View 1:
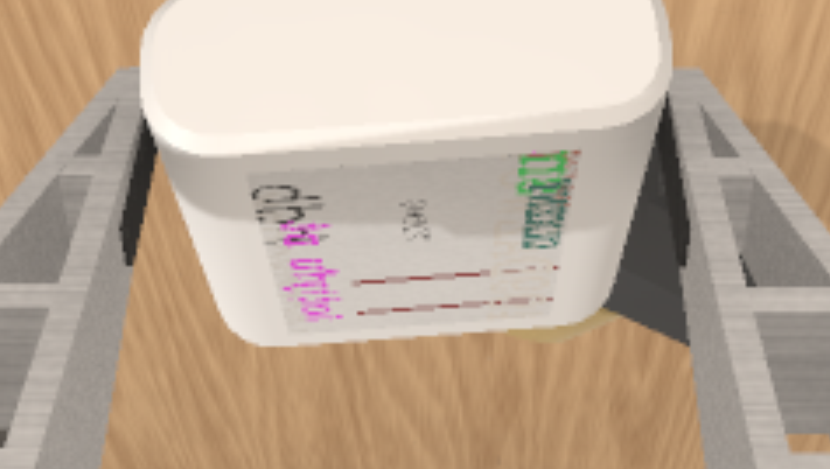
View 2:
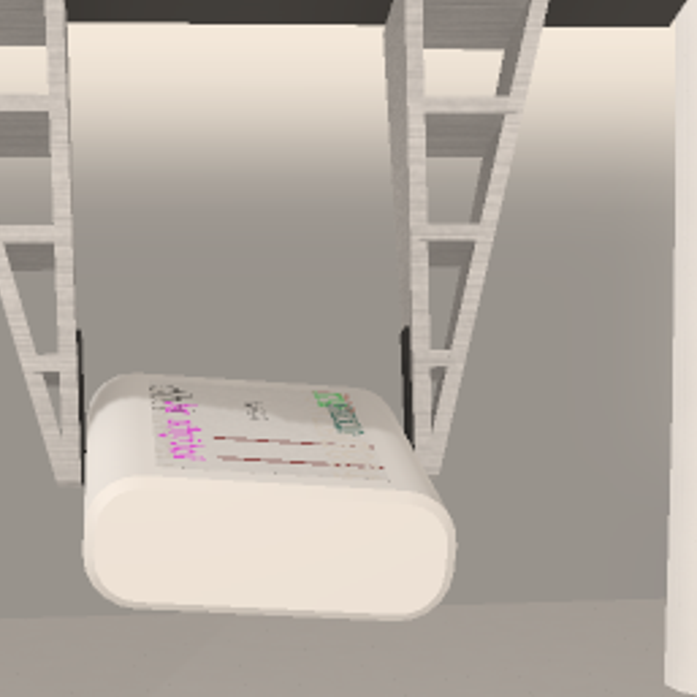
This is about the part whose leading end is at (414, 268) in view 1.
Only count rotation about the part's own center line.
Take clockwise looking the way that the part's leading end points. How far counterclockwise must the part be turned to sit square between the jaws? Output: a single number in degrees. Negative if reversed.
-5
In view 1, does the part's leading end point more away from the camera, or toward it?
away
